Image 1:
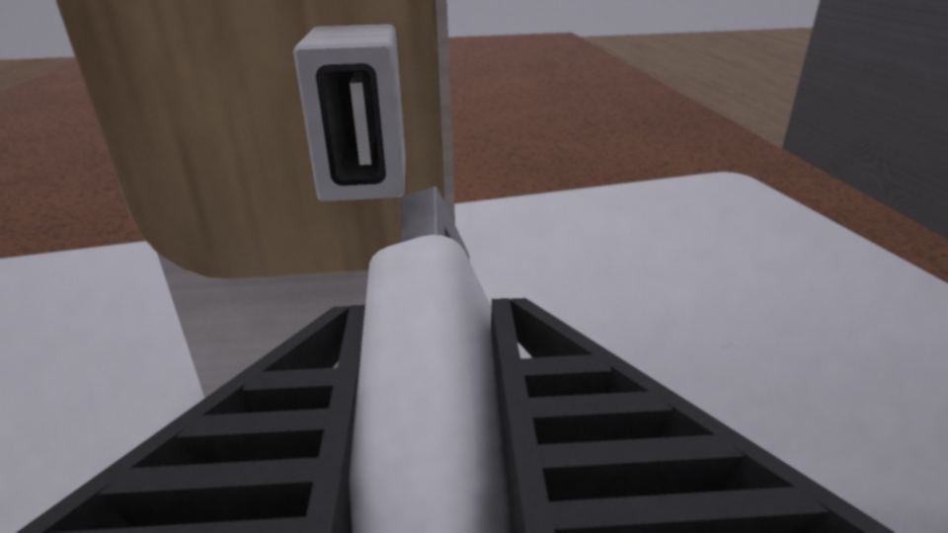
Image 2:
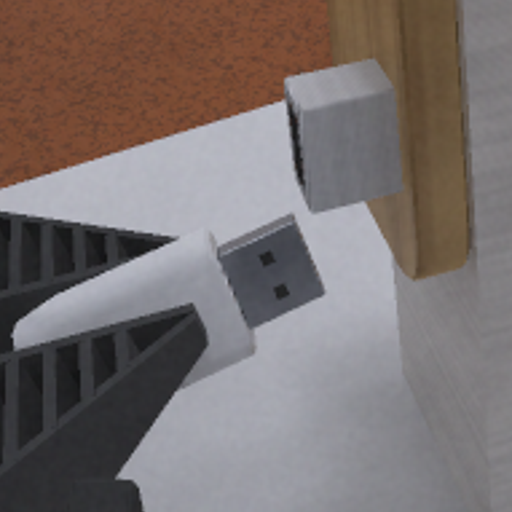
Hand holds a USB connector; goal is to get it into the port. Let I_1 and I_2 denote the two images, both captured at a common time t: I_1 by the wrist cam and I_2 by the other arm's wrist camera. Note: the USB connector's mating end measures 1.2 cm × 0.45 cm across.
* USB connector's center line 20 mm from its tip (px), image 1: (440, 355)
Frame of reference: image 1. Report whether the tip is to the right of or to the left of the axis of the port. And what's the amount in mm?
10.6 mm right
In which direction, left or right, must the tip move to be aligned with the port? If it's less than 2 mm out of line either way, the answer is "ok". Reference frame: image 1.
left
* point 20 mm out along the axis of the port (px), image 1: (333, 195)
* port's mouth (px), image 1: (352, 127)
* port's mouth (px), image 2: (296, 146)
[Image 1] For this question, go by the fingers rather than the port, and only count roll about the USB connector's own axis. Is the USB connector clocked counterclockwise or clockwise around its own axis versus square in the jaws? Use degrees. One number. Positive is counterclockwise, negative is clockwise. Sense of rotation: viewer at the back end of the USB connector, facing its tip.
+19
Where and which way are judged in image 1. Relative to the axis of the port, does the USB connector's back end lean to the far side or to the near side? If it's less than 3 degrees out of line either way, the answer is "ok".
far side
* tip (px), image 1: (437, 226)
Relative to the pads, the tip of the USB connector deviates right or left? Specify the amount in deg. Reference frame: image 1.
0 degrees
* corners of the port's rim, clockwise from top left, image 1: (321, 71), (369, 69), (380, 178), (337, 180)
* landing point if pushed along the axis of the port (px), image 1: (436, 221)
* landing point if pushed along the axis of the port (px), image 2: (320, 250)
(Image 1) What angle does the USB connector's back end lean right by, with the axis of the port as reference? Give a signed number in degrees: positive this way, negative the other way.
0
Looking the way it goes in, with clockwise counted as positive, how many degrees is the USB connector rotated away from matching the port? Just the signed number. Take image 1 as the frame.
-19
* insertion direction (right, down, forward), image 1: [-0.10, -0.50, 0.86]
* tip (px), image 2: (309, 253)
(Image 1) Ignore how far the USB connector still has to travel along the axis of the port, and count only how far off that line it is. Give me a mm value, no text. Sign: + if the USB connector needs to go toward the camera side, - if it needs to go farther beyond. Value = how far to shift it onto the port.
11.2
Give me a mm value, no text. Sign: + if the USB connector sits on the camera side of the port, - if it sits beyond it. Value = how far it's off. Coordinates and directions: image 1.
-11.2
